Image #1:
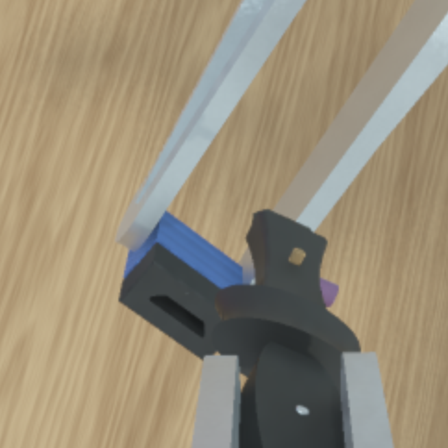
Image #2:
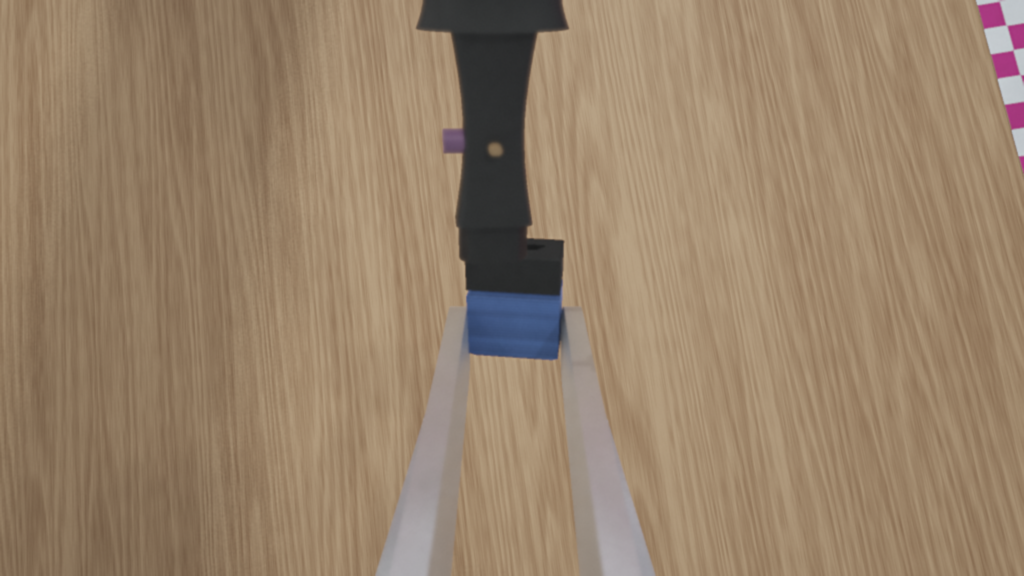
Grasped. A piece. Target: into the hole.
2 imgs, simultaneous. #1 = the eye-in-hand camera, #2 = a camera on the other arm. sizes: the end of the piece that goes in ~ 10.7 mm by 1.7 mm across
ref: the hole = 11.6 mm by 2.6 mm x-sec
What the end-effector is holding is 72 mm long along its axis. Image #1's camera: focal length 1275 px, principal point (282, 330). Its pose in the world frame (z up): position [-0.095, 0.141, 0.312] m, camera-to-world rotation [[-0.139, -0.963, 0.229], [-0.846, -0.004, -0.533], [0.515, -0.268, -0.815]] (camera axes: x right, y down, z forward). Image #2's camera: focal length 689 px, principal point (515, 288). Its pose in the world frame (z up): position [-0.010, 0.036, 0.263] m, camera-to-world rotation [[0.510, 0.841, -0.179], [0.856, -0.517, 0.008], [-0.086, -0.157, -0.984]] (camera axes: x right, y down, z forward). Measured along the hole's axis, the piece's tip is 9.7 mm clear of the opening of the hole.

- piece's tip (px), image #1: (286, 222)
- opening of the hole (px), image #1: (180, 313)
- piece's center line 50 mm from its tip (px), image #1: (289, 387)
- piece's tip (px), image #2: (493, 260)
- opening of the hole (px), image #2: (515, 246)
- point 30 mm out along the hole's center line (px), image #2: (515, 92)
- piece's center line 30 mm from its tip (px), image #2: (493, 62)
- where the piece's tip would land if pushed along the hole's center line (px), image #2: (494, 314)
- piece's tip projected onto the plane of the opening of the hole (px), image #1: (284, 198)
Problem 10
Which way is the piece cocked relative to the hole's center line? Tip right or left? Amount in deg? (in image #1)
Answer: right, 1°
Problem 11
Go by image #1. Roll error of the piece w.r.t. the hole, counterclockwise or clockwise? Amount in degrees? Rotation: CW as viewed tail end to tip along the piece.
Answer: counterclockwise, 14°
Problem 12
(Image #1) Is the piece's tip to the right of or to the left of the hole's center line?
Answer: right
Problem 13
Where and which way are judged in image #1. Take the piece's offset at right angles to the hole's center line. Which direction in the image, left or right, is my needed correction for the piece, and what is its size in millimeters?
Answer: Left, 16.3 mm
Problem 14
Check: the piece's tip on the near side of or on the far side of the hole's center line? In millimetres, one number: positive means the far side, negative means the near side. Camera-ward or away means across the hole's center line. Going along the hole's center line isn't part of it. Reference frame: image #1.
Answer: -21.6
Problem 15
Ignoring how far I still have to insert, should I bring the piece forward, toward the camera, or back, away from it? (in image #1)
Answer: I should bring it back.
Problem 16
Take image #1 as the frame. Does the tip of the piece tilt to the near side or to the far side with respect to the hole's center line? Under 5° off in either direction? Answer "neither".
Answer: neither
